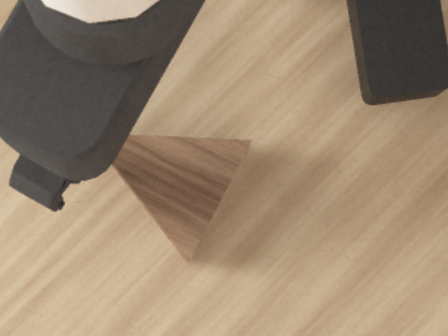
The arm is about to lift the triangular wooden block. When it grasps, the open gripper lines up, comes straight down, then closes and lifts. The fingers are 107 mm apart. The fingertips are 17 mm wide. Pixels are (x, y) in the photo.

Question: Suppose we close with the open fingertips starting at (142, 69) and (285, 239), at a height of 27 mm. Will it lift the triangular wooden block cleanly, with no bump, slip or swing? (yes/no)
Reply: no
